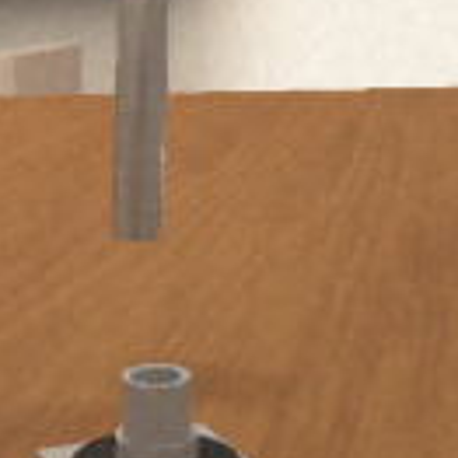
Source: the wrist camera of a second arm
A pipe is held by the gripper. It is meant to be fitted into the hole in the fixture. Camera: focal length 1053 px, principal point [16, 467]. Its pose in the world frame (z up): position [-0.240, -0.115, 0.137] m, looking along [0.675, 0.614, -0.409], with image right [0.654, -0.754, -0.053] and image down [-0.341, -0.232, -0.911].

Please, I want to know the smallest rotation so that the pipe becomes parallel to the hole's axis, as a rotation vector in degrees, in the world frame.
[-1, -3, 0]

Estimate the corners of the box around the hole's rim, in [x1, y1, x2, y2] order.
[131, 366, 181, 383]

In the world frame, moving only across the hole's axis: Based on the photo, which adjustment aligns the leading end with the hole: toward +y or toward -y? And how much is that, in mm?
-y, 7 mm

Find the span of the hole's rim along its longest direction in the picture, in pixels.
51 px

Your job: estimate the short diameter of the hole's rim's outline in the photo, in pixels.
17 px

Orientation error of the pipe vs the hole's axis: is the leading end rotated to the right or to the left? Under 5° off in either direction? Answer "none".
none

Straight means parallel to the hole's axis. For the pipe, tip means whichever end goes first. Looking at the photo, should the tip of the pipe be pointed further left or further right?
It should be pointed further right.

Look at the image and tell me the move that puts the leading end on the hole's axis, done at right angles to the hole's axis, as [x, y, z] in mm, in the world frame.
[0.0, -7.1, 0.0]

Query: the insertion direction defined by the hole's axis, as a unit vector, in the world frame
[0.00, 0.00, -1.00]

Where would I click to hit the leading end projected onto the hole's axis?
[156, 239]

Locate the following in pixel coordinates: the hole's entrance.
[156, 374]

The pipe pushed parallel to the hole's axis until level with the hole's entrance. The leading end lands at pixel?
[135, 370]

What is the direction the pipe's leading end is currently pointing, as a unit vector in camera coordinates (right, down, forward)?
[0.00, 0.92, 0.38]

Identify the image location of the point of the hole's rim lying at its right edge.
[181, 374]

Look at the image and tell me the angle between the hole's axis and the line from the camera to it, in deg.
71°

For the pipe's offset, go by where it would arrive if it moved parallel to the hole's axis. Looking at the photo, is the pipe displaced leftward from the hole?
Yes

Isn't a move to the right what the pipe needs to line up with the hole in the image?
Yes

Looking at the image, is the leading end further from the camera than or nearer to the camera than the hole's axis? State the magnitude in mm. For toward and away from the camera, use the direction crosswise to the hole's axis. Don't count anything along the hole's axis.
Can't tell exactly from this view: somewhere between 5 mm nearer and 8 mm further. I'd look again from closer, or from another side.

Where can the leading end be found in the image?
[134, 237]

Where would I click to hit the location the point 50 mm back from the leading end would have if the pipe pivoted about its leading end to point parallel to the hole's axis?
[133, 42]

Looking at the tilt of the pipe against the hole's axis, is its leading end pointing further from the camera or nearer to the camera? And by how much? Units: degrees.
Nearer, 2°

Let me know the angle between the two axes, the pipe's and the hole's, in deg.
4°
